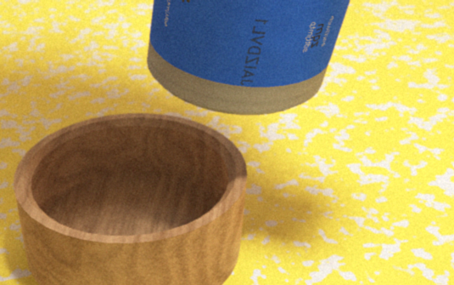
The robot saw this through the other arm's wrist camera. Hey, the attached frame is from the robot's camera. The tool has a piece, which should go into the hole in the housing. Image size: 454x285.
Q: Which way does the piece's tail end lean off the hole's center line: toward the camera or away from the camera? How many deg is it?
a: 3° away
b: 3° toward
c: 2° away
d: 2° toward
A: b
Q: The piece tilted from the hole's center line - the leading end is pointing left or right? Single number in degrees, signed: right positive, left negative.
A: -7
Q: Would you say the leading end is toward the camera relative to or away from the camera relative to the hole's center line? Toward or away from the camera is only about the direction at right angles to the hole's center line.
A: away
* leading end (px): (231, 72)
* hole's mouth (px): (127, 169)
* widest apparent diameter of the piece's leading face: 161 px
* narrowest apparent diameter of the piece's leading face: 77 px
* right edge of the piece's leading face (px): (312, 78)
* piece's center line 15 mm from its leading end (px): (243, 20)
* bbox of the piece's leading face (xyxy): [153, 35, 312, 115]
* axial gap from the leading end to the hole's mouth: 22 mm
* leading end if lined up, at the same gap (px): (124, 101)
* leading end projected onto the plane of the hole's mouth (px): (226, 140)
